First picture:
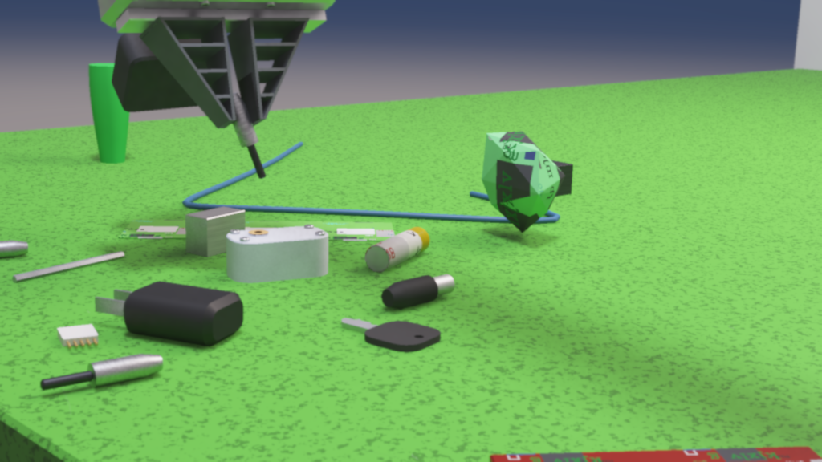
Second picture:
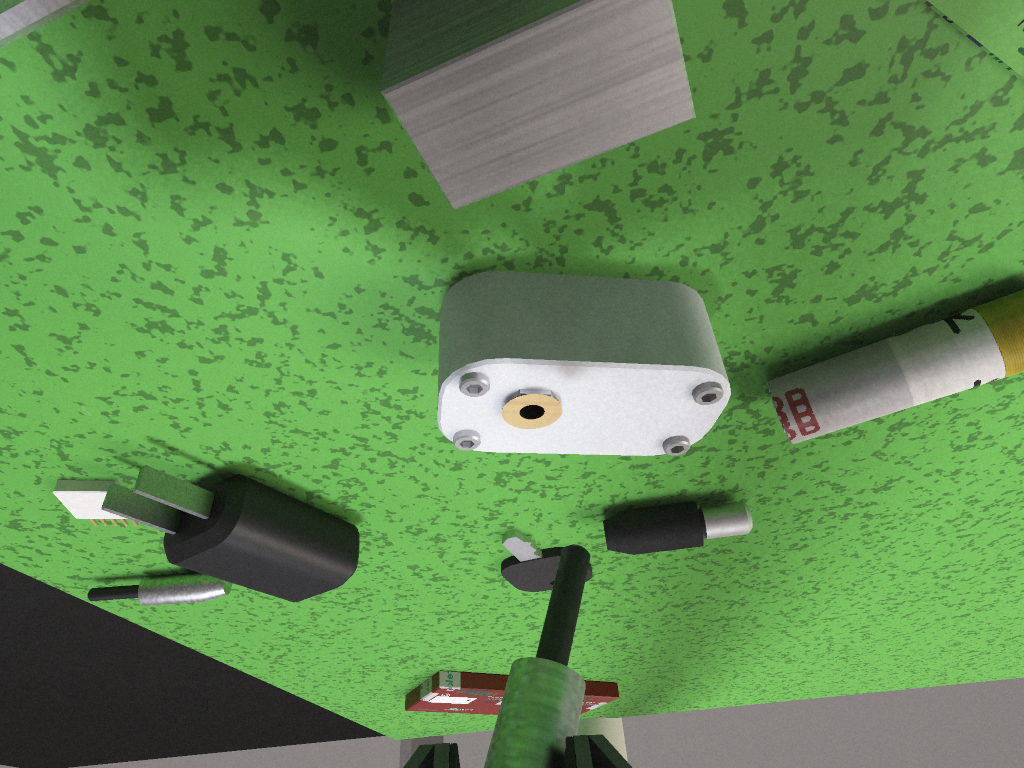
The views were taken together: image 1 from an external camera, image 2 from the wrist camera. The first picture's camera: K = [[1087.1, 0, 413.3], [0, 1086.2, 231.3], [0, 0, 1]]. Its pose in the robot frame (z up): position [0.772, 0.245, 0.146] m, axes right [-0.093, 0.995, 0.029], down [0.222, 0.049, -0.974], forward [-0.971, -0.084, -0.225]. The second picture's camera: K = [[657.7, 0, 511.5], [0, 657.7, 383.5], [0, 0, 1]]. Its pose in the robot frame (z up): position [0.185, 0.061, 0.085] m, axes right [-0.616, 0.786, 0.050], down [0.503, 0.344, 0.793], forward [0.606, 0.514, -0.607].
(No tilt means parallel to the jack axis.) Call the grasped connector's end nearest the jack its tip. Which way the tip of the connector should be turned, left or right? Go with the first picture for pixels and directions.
It should be turned to the left.

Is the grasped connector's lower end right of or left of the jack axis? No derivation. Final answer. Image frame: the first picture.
Right

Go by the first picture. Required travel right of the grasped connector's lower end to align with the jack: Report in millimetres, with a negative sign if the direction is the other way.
-2.3

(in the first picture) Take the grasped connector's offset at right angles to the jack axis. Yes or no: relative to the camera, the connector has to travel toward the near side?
Yes

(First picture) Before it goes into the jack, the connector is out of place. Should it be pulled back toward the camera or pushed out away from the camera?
Pulled back
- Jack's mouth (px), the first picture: (258, 232)
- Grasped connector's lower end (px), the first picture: (262, 177)
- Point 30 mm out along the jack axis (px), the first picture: (258, 172)
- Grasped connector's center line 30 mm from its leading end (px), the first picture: (241, 121)
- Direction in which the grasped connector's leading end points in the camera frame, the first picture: [0.31, 0.91, 0.25]
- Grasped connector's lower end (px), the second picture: (576, 550)
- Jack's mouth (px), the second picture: (532, 412)
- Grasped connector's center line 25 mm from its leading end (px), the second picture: (534, 737)
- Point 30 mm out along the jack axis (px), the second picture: (546, 586)
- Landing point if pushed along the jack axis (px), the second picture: (559, 397)
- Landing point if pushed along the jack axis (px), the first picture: (263, 229)

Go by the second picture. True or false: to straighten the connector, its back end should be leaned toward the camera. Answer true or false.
false

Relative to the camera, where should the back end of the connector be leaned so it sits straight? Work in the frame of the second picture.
Away from the camera

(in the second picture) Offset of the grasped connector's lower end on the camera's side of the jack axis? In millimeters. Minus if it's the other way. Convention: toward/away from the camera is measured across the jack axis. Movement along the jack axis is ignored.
3.5

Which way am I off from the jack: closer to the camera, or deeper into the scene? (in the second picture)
Closer to the camera.
